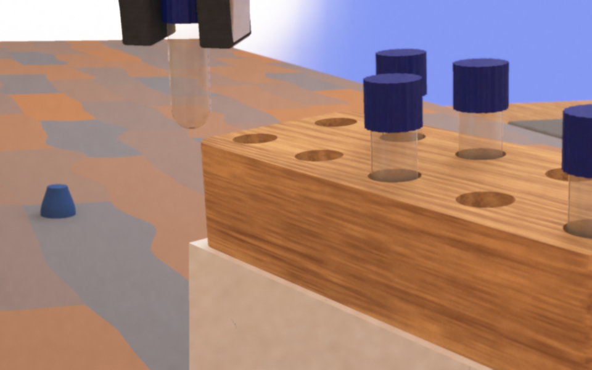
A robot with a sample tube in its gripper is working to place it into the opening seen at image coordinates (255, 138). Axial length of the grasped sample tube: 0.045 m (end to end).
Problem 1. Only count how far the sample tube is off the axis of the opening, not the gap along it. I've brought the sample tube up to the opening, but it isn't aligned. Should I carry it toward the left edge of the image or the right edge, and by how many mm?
The right edge, 18.8 mm
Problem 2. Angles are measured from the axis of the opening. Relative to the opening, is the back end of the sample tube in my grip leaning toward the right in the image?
Yes
